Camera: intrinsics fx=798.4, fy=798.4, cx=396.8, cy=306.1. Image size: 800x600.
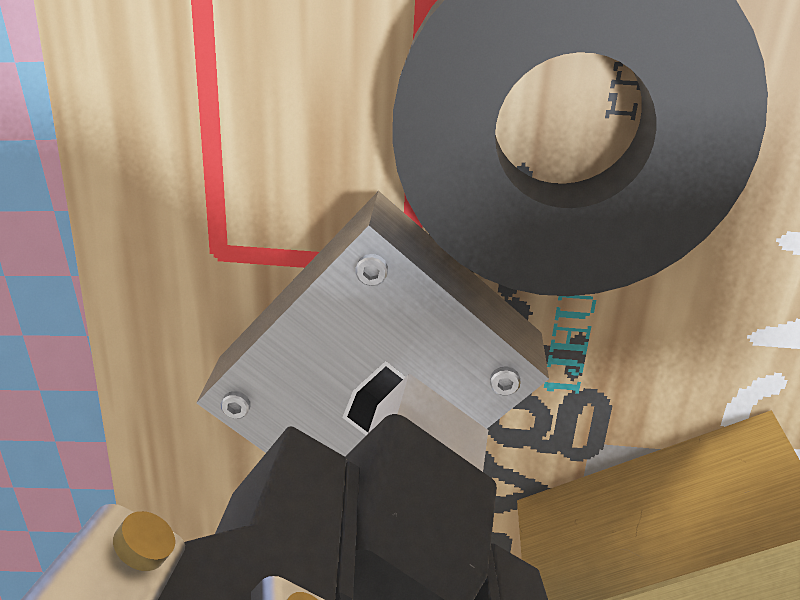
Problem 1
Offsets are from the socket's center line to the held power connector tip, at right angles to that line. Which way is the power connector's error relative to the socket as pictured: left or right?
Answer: Right

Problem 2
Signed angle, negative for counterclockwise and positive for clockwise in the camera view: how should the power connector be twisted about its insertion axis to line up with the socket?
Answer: 5°

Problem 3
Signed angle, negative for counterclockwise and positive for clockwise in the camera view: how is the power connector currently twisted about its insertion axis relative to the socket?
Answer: -5°

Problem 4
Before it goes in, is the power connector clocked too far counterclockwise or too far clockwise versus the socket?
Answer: counterclockwise

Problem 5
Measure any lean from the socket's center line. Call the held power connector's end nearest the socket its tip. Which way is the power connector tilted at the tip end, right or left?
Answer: Right

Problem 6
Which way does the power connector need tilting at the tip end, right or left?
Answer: Left

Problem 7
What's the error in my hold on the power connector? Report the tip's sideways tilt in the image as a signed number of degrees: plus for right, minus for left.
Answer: 6°

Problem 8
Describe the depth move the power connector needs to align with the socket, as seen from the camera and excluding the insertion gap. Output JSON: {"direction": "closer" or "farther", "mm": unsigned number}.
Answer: {"direction": "farther", "mm": 16.7}

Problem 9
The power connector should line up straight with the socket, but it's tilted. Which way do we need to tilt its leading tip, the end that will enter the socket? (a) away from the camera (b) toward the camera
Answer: a

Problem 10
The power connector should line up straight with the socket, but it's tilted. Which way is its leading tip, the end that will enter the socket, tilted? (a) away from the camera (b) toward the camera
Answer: b
